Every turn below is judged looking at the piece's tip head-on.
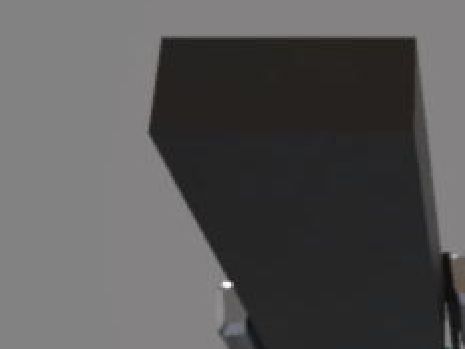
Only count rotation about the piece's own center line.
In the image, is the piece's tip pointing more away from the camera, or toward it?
Toward

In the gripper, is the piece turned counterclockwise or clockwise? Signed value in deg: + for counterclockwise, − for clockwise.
-7.2
